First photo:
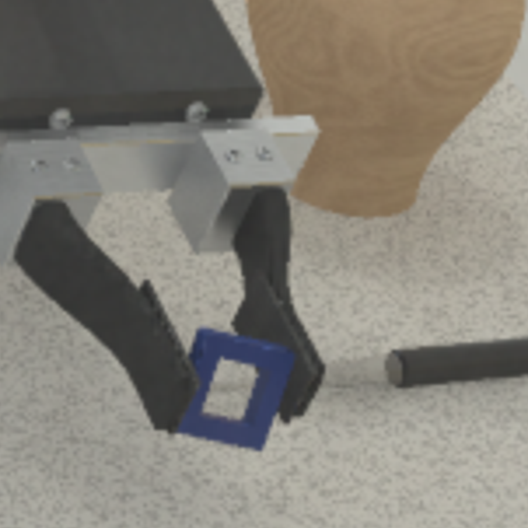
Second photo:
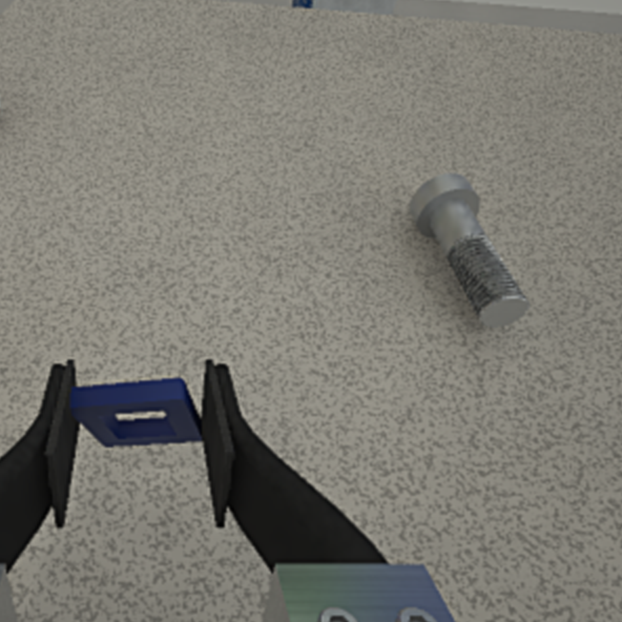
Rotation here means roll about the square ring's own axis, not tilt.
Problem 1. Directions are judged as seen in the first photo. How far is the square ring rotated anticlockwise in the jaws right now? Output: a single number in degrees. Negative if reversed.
-15

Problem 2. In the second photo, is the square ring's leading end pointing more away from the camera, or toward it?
Away

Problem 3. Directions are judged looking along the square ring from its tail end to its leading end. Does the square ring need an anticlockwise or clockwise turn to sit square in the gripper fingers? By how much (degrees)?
15 degrees clockwise
